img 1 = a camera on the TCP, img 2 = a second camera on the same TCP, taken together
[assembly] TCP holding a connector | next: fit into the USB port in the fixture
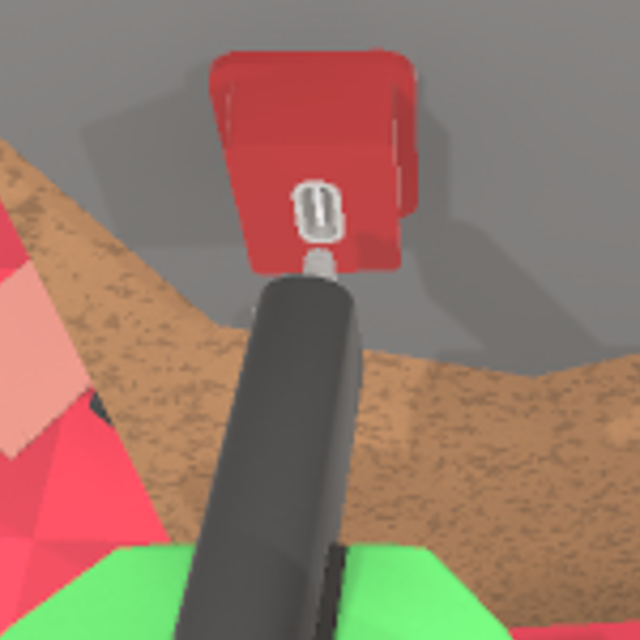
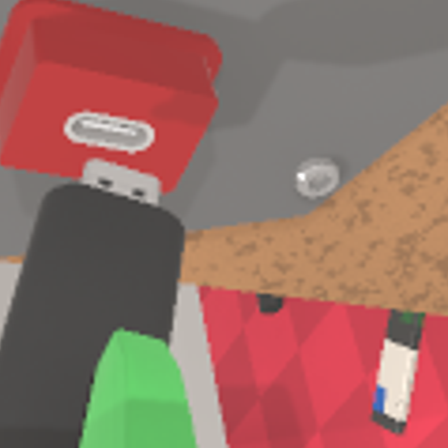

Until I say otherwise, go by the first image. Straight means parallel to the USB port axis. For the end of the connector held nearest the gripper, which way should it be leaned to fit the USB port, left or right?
right
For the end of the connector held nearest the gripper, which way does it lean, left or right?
left
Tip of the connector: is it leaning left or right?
Right.
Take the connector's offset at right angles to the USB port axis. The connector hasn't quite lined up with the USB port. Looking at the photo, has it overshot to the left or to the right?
It has overshot to the right.
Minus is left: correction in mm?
-1 mm
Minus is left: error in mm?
1 mm
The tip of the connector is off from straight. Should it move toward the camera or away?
toward
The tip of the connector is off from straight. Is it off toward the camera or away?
away
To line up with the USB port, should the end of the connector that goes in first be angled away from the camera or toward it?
toward
